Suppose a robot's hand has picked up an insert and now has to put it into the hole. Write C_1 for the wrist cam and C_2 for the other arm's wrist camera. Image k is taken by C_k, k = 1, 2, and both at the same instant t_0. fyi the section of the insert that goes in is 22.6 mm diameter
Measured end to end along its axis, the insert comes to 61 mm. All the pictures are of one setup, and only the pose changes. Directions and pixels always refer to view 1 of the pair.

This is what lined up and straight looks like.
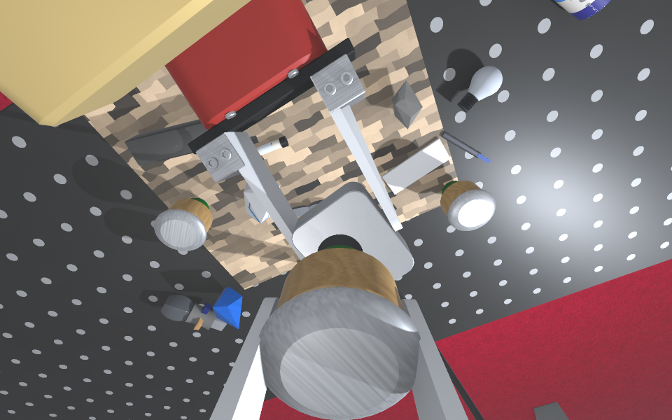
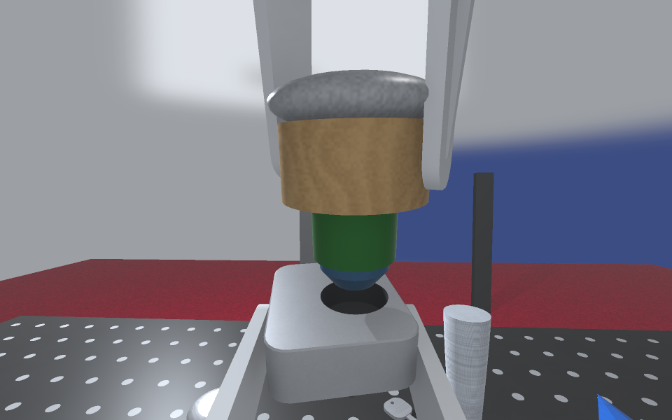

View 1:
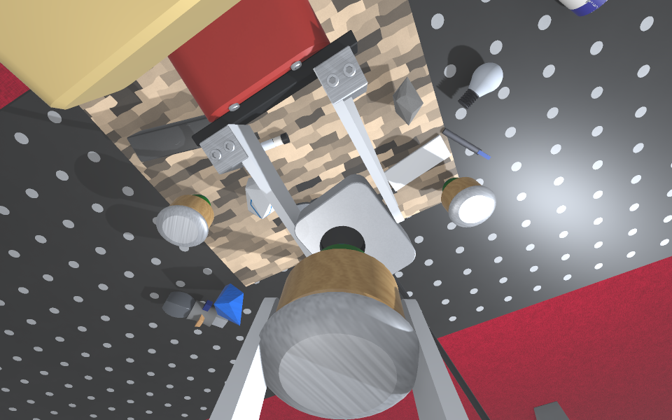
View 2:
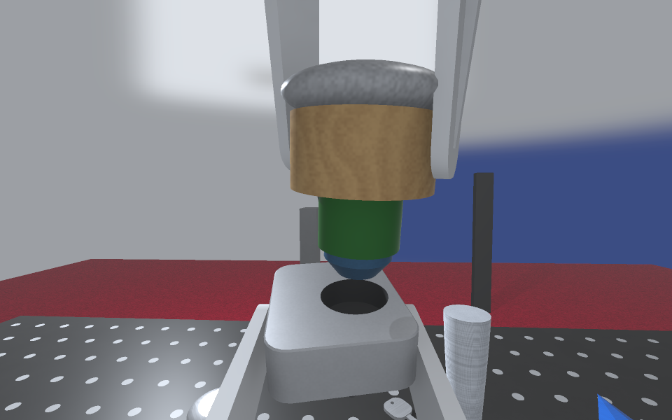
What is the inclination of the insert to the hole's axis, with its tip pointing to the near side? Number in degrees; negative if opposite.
2
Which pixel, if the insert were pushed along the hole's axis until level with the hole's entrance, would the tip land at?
[342, 250]
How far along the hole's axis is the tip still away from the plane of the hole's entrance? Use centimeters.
0.79 cm

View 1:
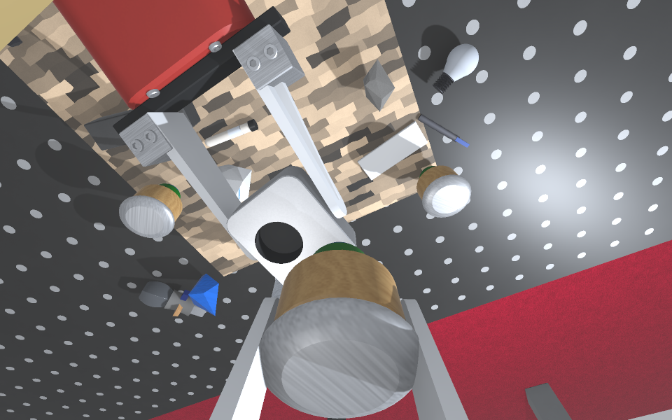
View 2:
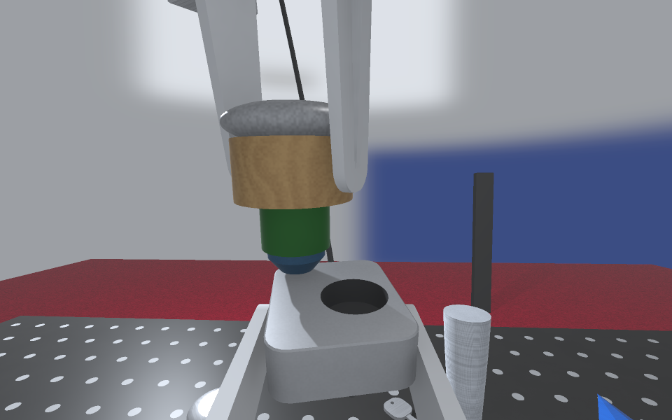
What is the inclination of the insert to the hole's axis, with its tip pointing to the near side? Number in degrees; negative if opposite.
2
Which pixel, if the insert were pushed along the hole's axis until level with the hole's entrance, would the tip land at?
[338, 254]
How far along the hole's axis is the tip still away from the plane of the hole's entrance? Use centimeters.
0.15 cm

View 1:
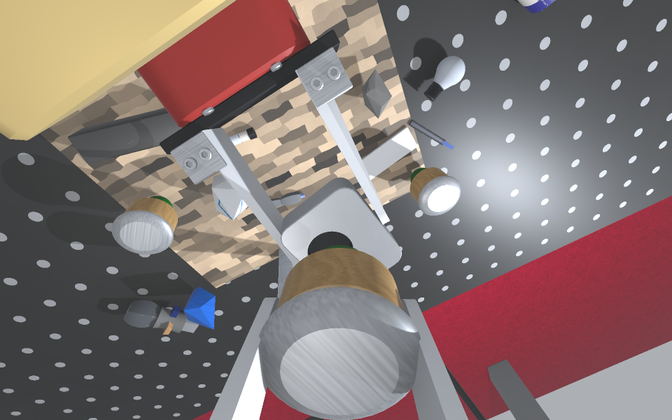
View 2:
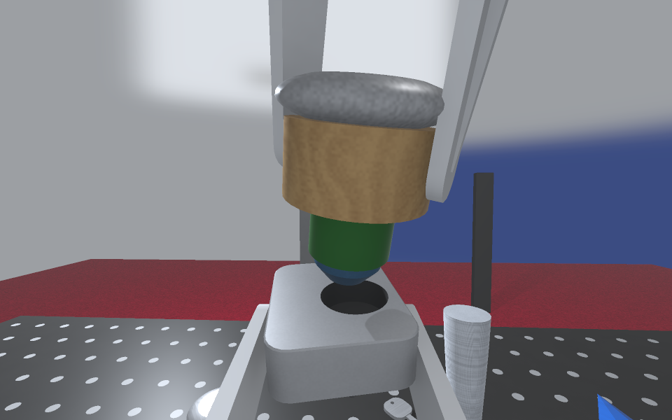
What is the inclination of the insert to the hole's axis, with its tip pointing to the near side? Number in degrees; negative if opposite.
-4
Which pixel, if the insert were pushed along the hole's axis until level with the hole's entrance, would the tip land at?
[338, 253]
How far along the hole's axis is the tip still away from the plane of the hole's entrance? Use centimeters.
0.62 cm
